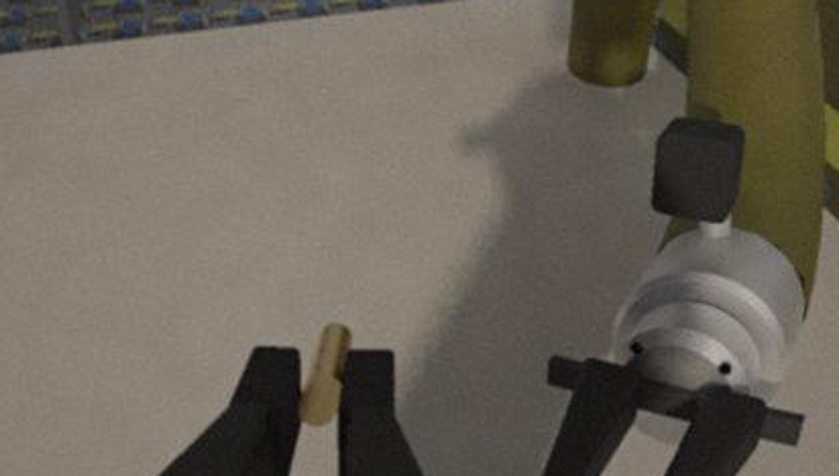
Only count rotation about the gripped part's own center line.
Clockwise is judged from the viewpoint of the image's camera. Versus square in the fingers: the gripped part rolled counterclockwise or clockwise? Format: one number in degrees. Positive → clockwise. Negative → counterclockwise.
+23
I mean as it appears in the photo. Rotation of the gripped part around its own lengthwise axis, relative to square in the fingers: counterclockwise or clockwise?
clockwise
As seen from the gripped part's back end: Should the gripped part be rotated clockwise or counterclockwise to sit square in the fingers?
counterclockwise
